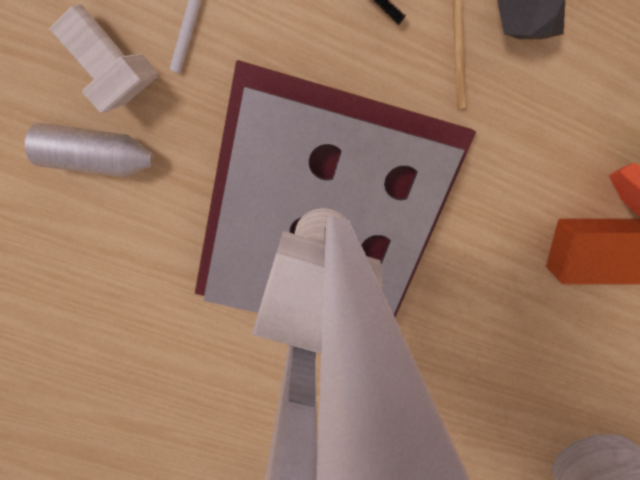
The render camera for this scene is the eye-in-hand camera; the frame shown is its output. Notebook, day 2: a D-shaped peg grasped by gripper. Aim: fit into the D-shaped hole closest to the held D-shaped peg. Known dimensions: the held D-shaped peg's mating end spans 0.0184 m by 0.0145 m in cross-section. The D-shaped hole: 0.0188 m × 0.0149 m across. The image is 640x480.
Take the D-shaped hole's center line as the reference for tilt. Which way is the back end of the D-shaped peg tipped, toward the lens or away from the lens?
Away from the lens
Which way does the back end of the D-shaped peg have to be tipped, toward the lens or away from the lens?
Toward the lens
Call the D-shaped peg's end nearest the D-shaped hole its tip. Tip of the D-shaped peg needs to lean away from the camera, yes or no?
Yes
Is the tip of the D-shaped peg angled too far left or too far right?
Too far right
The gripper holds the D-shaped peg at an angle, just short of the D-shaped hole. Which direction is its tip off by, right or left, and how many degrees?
Right, 4 degrees
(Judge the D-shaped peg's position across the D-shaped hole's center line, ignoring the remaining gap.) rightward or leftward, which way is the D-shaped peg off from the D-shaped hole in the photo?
leftward
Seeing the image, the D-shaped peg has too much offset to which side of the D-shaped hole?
The left
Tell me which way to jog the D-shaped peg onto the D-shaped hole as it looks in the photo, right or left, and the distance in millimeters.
Right, 2.3 millimeters
